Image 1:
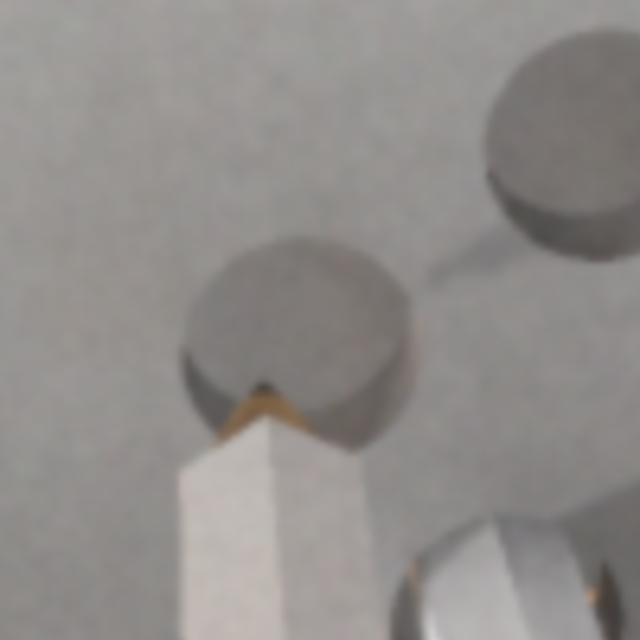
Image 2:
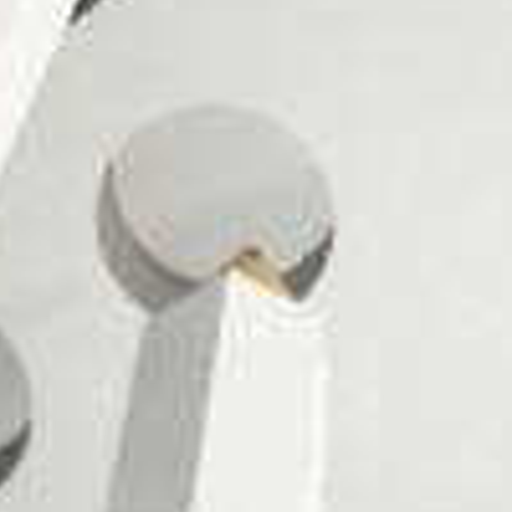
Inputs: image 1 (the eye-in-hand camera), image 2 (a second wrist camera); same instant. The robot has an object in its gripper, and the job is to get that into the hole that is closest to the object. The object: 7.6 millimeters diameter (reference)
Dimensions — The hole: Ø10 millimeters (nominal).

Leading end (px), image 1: (263, 390)
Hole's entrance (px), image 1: (302, 353)
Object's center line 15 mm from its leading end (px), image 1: (274, 525)
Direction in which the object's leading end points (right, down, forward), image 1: [-0.13, -0.27, 0.95]
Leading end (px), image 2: (251, 255)
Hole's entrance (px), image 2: (214, 219)
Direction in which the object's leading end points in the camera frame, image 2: [0.03, -0.20, 0.98]
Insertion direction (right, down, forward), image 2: [0.06, -0.20, 0.98]
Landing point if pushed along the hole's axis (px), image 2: (259, 221)
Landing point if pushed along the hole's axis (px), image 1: (257, 354)
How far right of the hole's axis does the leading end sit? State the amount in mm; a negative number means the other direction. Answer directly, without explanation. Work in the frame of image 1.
-1.8
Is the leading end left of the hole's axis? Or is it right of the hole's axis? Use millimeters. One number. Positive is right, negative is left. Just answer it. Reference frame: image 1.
-1.8
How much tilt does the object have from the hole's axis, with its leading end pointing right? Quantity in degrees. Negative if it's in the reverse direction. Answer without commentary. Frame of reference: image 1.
2
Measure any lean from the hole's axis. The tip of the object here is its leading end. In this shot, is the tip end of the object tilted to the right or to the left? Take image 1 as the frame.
It's tilted to the right.
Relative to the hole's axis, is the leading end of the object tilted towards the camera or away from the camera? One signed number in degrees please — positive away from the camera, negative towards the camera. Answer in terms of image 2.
0
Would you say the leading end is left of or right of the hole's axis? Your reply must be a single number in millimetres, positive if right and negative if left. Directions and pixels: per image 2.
1.8
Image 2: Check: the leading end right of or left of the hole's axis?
Right
